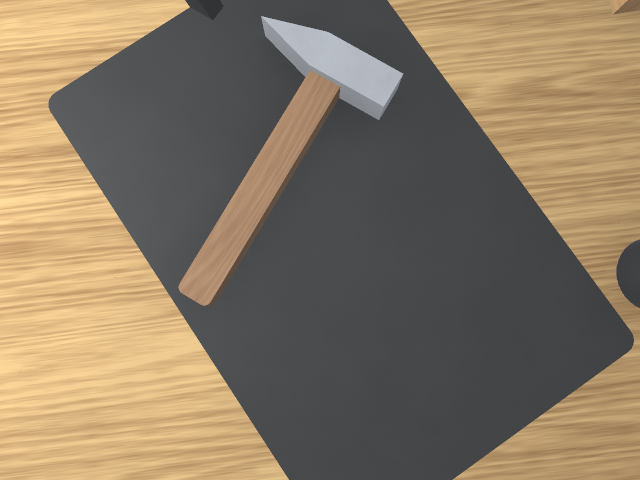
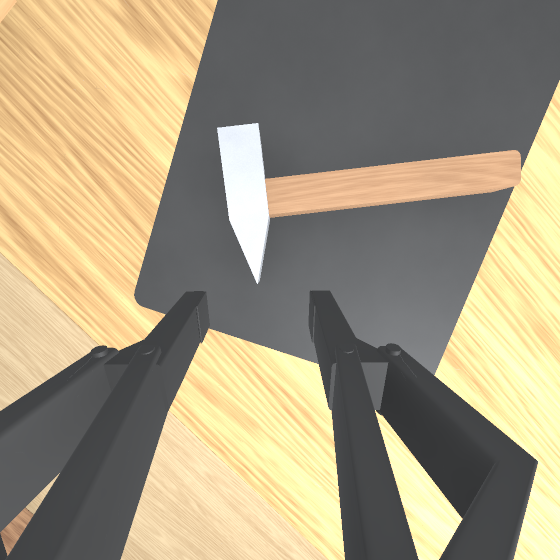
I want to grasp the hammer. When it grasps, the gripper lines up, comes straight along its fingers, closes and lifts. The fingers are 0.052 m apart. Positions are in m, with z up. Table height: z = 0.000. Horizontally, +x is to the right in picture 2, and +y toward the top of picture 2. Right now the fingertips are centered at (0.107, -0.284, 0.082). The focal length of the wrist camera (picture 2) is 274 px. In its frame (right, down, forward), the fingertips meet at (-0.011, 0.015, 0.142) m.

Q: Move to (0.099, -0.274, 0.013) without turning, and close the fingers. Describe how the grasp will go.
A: It swings in the fingers, since they grip too far from its center of mass.

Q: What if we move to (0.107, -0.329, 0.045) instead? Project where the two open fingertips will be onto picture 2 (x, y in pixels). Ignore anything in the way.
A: (224, 362) and (302, 361)

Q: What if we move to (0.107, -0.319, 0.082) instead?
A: (210, 373) and (308, 372)

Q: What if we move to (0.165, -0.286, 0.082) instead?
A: (322, 311) and (421, 310)

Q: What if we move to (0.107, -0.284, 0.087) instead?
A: (205, 310) and (310, 310)
